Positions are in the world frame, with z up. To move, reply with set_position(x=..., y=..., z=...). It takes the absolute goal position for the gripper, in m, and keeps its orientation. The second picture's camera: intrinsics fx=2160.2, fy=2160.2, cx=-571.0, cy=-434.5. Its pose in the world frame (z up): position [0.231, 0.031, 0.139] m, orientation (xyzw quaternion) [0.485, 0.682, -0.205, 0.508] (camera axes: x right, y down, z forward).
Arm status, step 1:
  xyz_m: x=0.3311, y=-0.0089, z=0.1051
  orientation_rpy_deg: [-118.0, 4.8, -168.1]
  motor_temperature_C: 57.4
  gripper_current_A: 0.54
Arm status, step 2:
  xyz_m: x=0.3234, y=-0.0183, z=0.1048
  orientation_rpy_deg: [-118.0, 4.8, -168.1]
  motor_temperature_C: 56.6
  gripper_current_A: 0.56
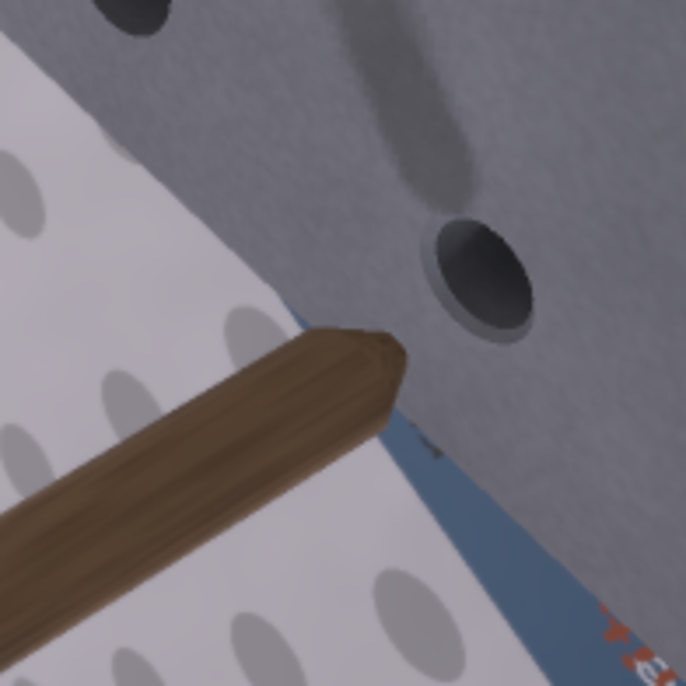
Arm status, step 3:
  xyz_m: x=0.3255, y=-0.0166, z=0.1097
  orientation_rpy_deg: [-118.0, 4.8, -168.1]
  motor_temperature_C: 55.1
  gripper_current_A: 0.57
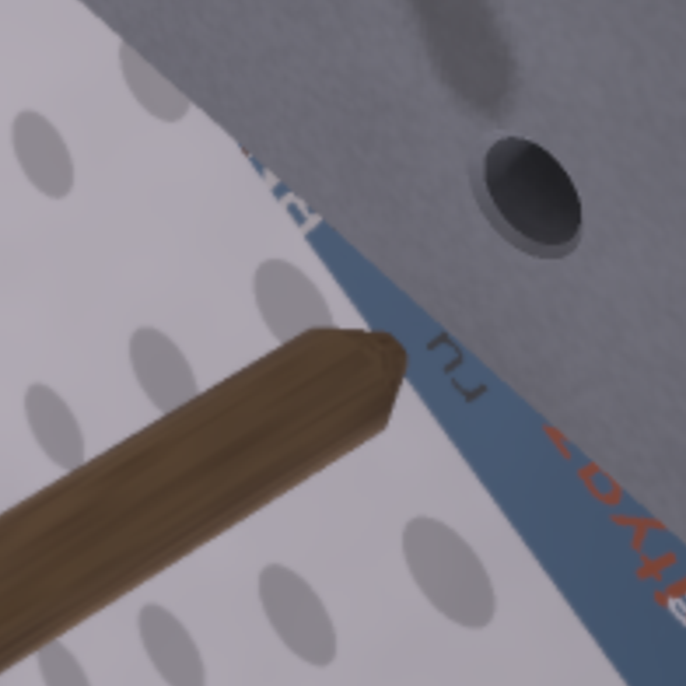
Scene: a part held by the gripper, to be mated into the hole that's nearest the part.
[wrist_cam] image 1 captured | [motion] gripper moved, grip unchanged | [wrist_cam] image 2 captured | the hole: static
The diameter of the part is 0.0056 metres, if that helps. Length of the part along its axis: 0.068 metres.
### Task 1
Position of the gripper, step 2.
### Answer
x=0.3234, y=-0.0183, z=0.1048
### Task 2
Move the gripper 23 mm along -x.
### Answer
set_position(x=0.3025, y=-0.0166, z=0.1097)
